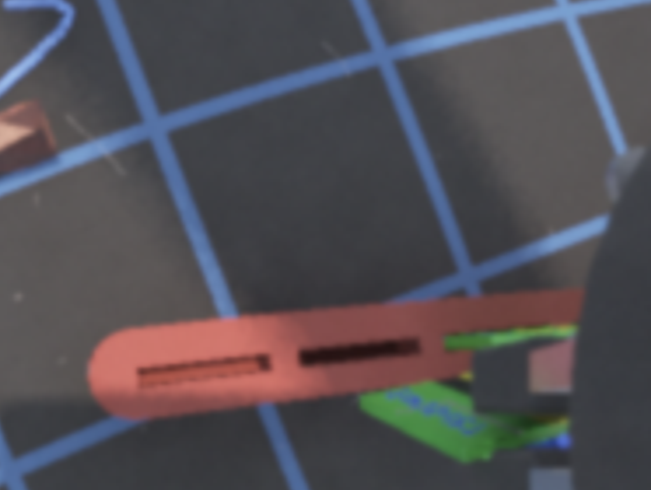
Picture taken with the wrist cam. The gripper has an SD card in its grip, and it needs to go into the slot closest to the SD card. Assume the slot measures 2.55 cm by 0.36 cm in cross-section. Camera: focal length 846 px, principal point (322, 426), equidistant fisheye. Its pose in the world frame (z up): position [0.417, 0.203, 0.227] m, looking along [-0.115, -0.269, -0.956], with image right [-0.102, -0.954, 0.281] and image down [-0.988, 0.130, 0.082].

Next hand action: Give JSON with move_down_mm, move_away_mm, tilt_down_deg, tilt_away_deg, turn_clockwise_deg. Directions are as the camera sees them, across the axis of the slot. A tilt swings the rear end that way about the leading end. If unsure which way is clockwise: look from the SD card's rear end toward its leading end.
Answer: {"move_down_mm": -6.1, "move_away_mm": -3.5, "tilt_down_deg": -9, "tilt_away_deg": -8, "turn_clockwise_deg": 3}
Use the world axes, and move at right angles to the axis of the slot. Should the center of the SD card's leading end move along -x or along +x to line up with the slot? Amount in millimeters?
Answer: +x, 7 mm
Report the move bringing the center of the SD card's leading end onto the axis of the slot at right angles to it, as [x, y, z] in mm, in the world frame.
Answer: [6.6, 2.5, 0.0]
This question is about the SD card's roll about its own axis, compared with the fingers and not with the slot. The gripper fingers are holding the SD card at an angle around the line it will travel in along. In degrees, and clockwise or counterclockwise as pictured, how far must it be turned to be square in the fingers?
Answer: 12 degrees, clockwise
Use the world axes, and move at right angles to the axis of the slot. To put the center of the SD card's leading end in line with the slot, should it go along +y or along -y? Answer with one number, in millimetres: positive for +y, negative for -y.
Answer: +3
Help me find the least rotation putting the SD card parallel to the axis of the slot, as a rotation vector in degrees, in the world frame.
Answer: [-6, 10, 0]
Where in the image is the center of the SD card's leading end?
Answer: (423, 388)
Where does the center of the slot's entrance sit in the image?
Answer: (360, 352)
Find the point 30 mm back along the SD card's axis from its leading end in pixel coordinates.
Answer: (527, 432)
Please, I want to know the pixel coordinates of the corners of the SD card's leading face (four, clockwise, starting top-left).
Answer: (359, 395), (481, 370), (481, 381), (360, 408)
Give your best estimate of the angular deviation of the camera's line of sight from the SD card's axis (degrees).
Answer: 33°
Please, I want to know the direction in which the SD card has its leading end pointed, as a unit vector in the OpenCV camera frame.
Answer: [-0.39, -0.25, 0.89]
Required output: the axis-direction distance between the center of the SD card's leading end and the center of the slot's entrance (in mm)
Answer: 23 mm
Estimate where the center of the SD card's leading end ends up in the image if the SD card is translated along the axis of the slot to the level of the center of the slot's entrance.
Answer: (376, 383)
